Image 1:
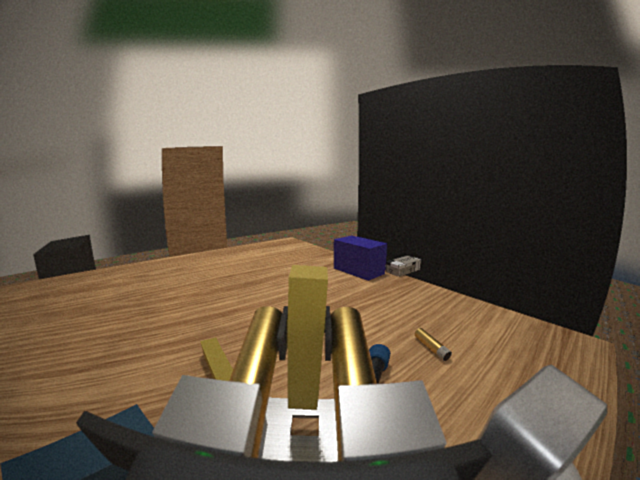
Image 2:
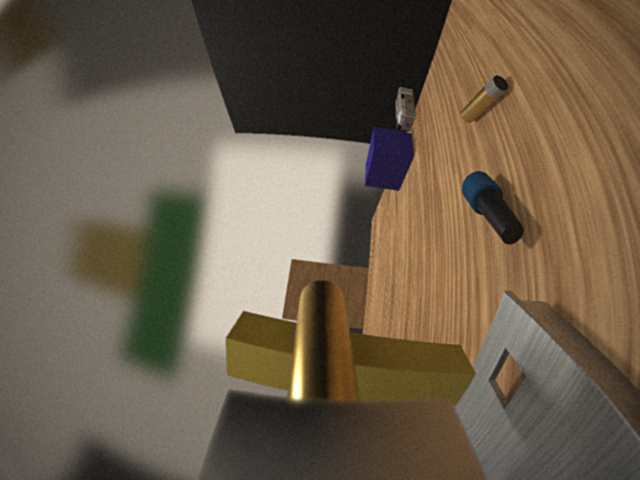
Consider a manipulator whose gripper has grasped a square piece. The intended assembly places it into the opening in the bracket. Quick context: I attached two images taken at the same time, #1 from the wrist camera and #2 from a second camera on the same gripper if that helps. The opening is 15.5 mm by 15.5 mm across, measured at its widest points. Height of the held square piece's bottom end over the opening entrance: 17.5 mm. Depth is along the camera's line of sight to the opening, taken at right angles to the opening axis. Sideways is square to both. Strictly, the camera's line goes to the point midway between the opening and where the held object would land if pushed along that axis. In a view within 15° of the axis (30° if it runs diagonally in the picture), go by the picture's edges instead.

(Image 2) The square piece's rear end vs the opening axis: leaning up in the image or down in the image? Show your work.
Leading end at (458, 375)
50 mm back along its center line: (303, 358)
If it were straight, that would be at (302, 366)
The difference has a component of 8.3 px up in the image
At about 3.3 px/mm, that's 8.3 / 3.3 = 2.5 mm
Its rear end leans asin(2.5 / 50) = 3° that way, so its leading end points down in the image
So: up
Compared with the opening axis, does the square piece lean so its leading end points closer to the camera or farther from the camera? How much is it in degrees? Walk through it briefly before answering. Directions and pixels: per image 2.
If it were straight, the square piece would be seen about 61° from end-on
It's seen about 59° from end-on
Its rear end leans 61 - 59 = 2° closer to the camera, so its leading end points farther from the camera
So: 2 degrees farther
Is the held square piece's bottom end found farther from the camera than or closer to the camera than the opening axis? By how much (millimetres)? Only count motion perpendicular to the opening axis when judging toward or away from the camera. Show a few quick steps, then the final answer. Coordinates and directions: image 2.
Image 2: leading end at (458, 375), opening at (505, 378)
Image 1: leading end at (303, 399), opening at (305, 424)
Let g be the gap along the axis, d the offset away from image 2's camera, and s the offset downward in image 2
s ≈ -2.1 mm
In image 2 it looks 15.7 mm out along the axis: 0.78 g + 0.62 d + 0.01 s = 15.7
In image 1 it looks -0.4 mm across the axis (right is positive): -0.64 d - 0.77 s = -0.4
Solving: g = 17.7 mm, d = 3.2 mm
So: 3.2 mm farther
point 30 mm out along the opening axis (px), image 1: (303, 388)
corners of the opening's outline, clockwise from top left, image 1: (292, 414), (319, 414), (319, 435), (289, 435)
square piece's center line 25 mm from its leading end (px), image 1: (304, 363)
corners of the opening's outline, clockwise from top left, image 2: (505, 347), (526, 376), (504, 409), (488, 380)
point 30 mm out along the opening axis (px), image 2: (427, 382)
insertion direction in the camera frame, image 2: [0.99, 0.12, -0.04]
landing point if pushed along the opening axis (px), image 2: (500, 373)
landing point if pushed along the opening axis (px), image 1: (304, 419)
